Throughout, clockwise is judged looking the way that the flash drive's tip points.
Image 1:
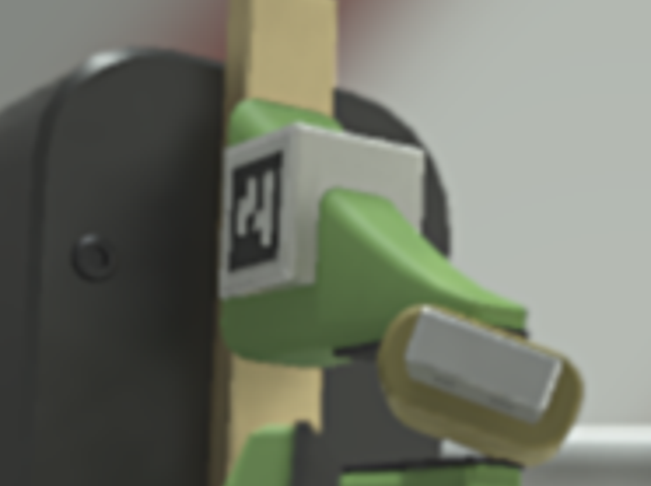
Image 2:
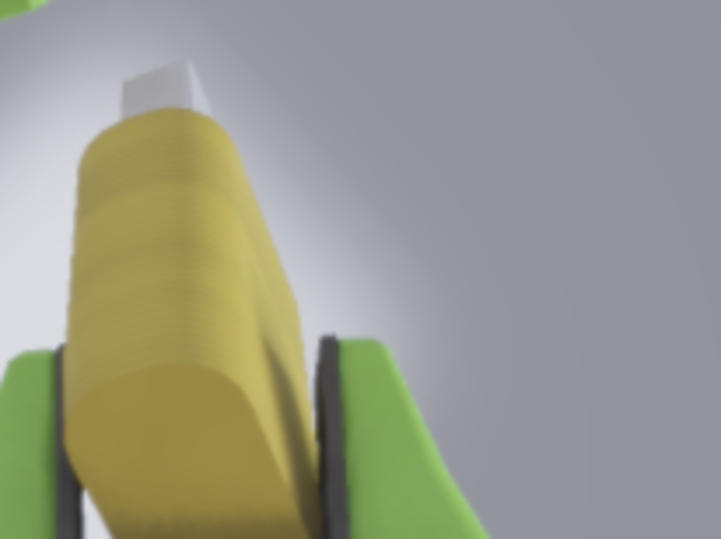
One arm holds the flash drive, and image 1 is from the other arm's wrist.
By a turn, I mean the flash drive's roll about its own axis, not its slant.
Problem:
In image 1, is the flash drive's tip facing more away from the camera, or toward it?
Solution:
toward
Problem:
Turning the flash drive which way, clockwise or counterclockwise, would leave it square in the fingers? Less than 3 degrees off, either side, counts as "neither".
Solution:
clockwise
